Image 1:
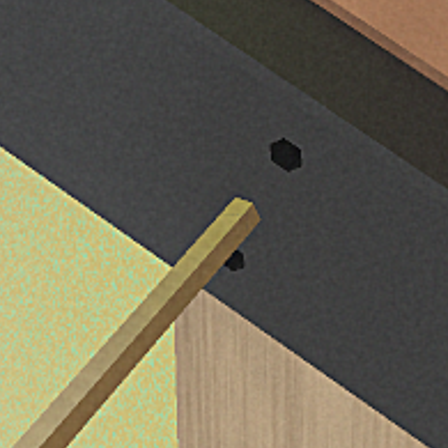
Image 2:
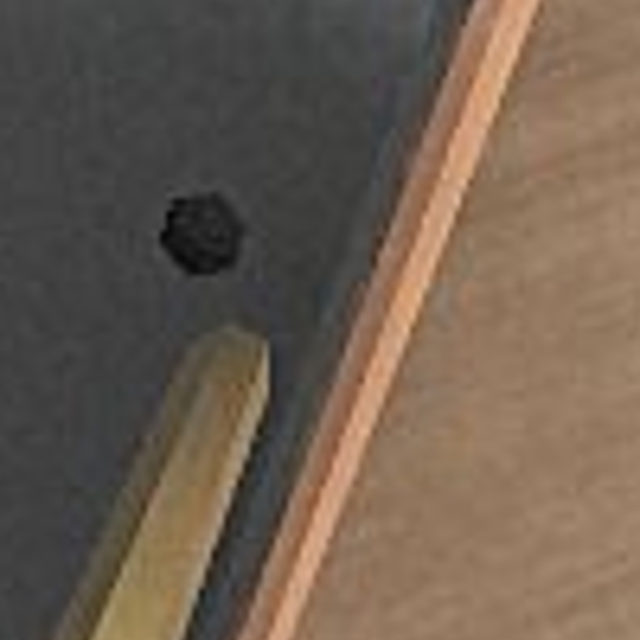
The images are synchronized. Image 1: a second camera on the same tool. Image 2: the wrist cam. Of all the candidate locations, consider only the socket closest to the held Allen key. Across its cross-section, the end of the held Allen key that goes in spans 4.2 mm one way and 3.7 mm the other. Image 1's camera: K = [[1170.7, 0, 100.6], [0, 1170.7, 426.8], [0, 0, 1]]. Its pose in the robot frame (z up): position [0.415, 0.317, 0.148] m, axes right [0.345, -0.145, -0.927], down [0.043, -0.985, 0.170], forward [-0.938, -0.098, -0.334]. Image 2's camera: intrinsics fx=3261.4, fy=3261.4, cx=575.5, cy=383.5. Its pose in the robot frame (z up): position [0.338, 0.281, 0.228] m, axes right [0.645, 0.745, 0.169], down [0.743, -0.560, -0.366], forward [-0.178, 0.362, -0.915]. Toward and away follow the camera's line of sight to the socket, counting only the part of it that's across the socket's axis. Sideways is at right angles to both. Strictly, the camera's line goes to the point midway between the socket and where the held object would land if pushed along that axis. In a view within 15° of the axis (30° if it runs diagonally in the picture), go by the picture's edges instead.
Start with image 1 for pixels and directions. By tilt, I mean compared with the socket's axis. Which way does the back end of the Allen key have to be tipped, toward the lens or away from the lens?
Away from the lens
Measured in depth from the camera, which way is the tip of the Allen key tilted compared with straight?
Away from the camera
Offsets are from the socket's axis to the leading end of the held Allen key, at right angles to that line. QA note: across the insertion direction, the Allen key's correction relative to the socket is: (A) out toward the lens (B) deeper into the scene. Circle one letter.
B
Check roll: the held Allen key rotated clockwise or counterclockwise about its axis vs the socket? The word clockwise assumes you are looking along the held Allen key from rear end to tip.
counterclockwise
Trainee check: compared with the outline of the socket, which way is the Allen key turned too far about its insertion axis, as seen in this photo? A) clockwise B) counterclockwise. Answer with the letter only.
B
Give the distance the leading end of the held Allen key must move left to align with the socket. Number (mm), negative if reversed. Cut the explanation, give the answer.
0.7
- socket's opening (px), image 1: [285, 155]
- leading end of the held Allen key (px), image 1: [244, 212]
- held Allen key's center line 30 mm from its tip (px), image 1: [97, 381]
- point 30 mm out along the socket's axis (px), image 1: [153, 309]
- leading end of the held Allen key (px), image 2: [231, 363]
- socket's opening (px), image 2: [202, 235]
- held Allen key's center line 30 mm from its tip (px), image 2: [150, 563]
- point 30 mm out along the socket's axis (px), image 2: [84, 370]
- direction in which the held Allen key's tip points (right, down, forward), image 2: [0.00, -0.26, 0.97]
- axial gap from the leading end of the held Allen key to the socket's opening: 15.7 mm
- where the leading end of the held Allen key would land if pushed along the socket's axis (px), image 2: [279, 293]
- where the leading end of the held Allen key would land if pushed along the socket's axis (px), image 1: [310, 135]
